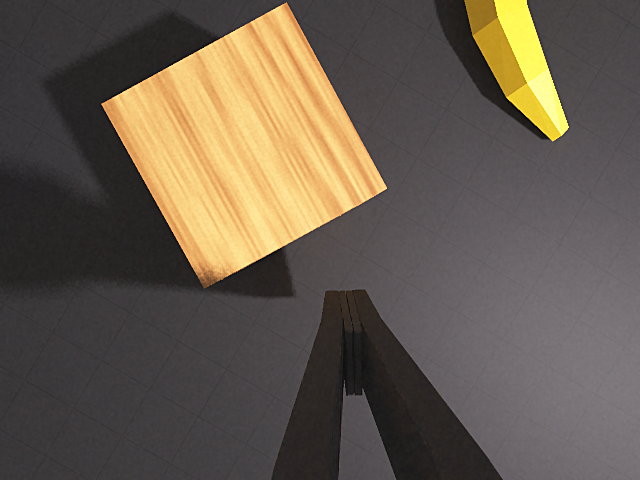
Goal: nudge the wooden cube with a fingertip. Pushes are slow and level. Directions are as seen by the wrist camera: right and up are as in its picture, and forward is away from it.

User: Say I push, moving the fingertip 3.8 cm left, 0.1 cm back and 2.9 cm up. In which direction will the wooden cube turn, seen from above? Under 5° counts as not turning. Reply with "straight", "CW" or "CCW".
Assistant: CW

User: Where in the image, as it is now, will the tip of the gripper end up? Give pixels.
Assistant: [241, 238]
